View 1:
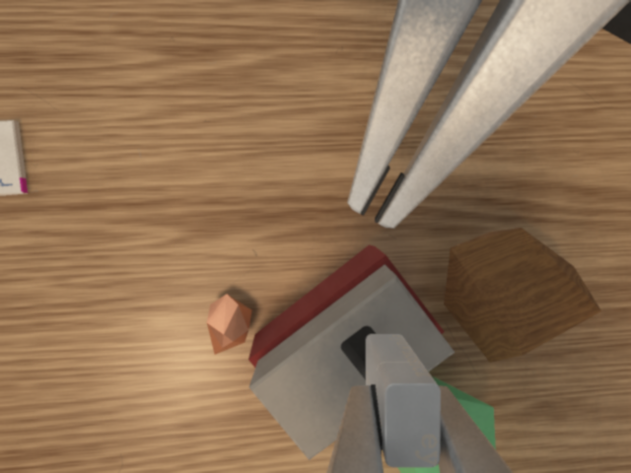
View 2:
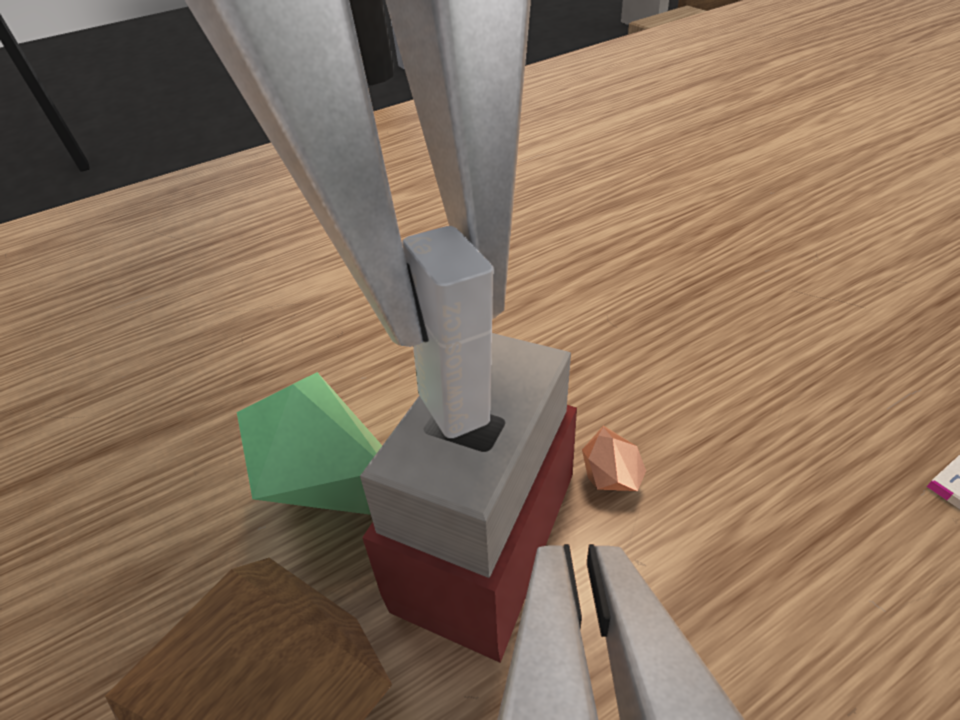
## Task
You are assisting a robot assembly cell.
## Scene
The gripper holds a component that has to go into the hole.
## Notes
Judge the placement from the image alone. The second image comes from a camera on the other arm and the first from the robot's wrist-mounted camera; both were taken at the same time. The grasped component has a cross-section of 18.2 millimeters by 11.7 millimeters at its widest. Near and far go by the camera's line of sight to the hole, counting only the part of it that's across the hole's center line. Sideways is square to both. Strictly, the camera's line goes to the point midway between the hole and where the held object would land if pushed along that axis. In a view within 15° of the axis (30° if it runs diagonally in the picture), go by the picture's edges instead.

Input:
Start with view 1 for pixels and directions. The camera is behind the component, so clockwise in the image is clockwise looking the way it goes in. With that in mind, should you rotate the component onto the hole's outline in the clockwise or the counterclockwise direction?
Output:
Rotate it in the counterclockwise direction.
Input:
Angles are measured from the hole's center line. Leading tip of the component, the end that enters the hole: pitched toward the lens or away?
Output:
Away
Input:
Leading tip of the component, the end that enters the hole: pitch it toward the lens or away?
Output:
Toward the lens
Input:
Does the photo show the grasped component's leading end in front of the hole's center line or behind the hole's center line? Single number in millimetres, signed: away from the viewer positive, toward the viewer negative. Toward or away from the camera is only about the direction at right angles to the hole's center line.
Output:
-0.3
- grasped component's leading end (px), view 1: x=384, y=363
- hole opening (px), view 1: x=370, y=356
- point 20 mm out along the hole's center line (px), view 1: x=378, y=380
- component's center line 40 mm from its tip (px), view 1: x=410, y=419
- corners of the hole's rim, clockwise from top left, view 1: x=337, y=345, x=367, y=323, x=402, y=366, x=372, y=388
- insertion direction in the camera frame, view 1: [-0.02, -0.10, 0.99]
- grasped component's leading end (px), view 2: x=453, y=405
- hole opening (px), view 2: x=464, y=425
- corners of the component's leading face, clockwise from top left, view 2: x=415, y=389, x=458, y=374, x=493, y=422, x=447, y=441
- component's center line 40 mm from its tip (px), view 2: x=447, y=266
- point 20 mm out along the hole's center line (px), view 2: x=459, y=367
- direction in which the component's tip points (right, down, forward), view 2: [0.00, 0.73, 0.69]
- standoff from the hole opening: 10.3 mm
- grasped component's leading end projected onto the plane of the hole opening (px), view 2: x=456, y=434
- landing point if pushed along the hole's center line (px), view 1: x=379, y=351
